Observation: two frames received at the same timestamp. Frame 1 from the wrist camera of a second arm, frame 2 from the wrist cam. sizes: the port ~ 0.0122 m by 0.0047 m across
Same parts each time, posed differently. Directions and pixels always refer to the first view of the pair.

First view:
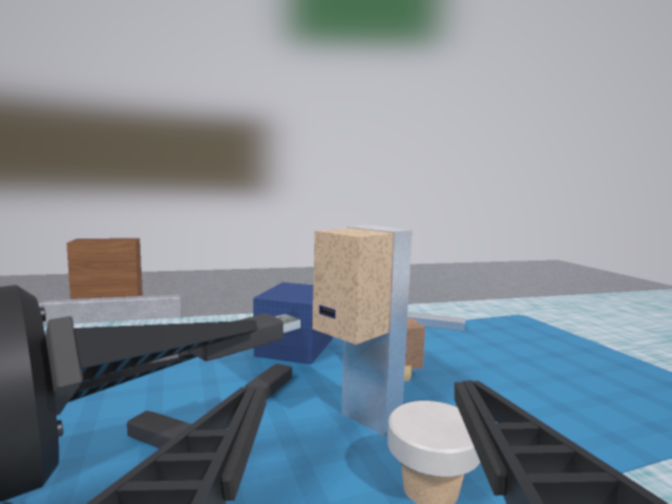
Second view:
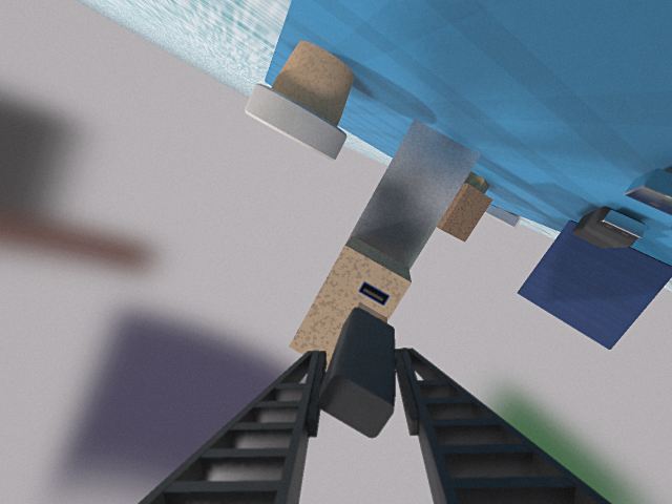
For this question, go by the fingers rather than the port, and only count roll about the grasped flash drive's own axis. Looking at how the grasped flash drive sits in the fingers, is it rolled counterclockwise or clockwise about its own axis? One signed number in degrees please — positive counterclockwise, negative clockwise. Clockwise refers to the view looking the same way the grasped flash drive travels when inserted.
-31
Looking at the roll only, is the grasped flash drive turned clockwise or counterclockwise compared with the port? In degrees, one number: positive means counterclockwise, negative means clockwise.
0
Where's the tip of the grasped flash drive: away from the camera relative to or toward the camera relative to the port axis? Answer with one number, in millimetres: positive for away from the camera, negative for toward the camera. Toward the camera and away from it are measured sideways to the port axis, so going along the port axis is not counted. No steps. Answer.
0.1
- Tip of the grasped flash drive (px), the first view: (292, 320)
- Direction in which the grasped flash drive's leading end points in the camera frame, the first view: [0.69, -0.09, 0.72]

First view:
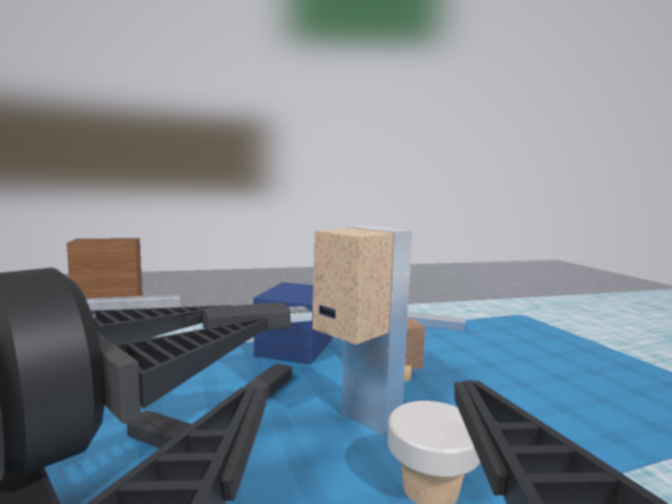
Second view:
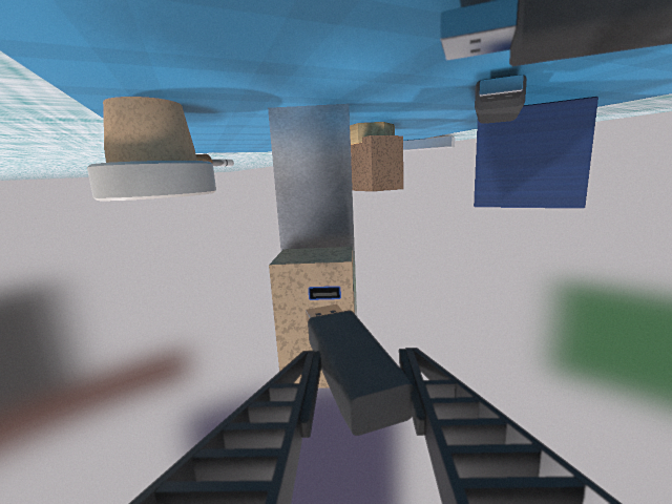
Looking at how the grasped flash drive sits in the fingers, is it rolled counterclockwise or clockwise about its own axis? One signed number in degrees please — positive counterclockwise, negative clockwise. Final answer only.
0
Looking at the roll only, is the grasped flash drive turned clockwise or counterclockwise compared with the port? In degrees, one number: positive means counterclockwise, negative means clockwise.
0
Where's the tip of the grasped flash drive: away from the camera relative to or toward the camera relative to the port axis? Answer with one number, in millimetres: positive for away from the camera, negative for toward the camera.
-0.7
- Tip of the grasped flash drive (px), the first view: (307, 313)
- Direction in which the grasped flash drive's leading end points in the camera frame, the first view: [0.90, -0.01, 0.44]

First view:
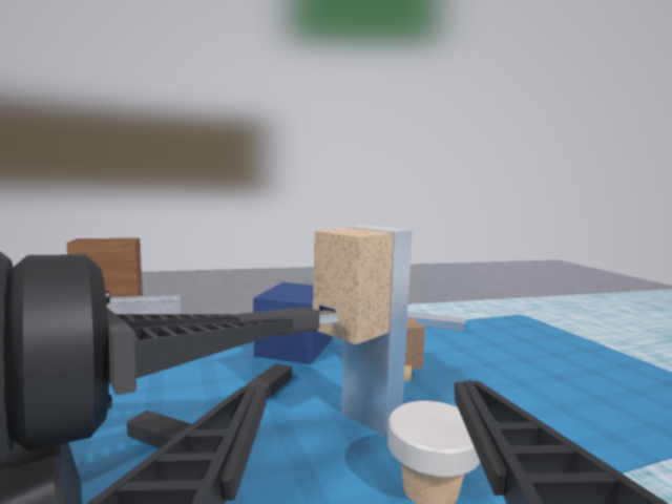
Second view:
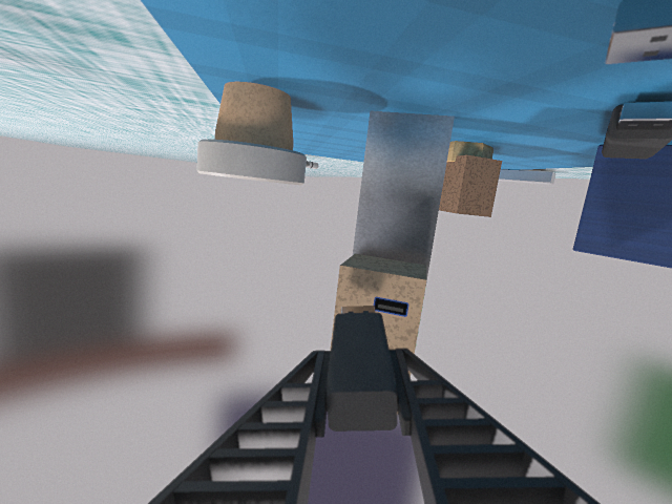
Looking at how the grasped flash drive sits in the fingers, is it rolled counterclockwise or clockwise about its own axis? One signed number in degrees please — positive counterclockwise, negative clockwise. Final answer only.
0
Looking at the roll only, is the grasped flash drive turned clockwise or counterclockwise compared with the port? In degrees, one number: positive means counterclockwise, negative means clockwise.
9
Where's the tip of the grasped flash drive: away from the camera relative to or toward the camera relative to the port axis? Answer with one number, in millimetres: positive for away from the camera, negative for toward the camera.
-10.7
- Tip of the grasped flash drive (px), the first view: (332, 315)
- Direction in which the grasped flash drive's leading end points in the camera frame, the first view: [0.84, -0.02, 0.55]

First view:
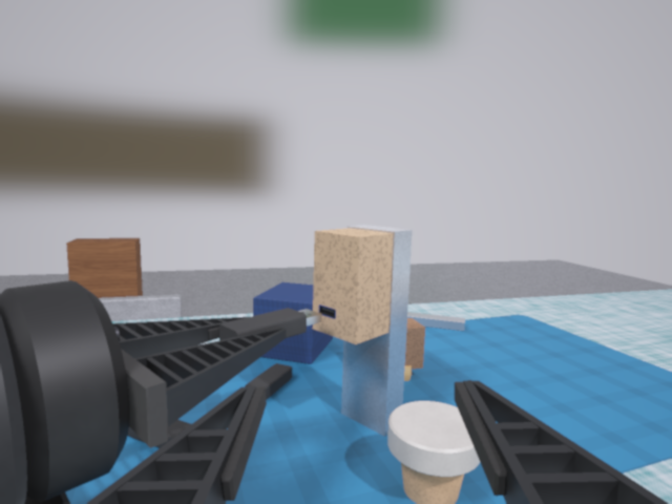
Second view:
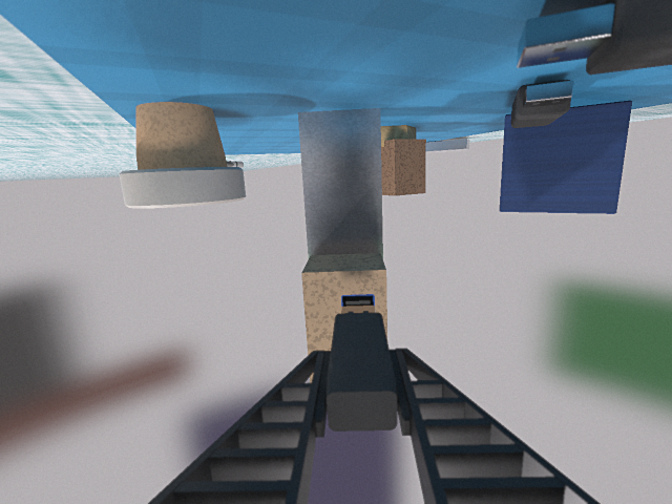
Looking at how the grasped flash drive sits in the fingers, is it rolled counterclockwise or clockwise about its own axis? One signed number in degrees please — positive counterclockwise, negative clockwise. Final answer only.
0
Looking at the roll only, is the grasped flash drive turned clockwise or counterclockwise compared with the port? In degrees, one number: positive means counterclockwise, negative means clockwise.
0
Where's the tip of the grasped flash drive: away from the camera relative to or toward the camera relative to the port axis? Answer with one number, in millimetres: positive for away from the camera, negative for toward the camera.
0.0
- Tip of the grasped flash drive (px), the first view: (314, 315)
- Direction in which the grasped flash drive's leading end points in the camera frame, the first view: [0.69, -0.09, 0.71]
